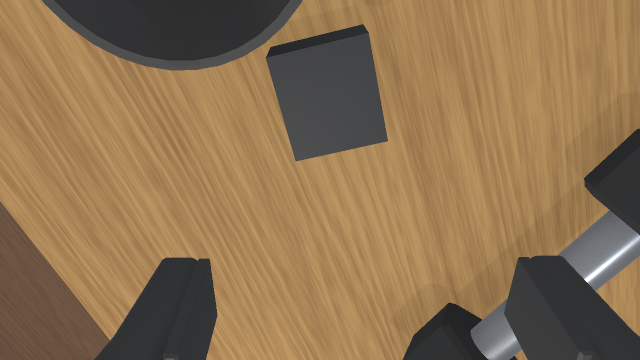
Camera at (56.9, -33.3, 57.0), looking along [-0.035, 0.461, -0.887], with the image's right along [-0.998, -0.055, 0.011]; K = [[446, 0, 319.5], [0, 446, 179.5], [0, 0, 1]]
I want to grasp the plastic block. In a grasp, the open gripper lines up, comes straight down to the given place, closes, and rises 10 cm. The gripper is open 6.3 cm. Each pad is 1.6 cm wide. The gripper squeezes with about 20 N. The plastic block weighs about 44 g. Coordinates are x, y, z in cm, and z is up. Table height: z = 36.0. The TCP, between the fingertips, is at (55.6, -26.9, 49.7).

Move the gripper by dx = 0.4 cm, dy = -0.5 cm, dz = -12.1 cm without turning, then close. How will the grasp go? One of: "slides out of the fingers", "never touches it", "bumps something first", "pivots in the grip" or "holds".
holds

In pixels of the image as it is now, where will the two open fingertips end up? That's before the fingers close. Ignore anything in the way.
(257, 94) and (398, 94)

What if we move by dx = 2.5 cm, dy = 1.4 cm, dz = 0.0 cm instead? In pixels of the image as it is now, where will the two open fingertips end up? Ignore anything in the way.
(107, 331) and (387, 329)

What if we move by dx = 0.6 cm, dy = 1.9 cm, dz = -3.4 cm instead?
(220, 259) and (430, 258)

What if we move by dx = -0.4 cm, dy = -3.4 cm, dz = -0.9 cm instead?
(237, 122) and (556, 122)

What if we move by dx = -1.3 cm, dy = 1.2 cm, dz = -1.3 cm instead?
(278, 290) and (528, 289)
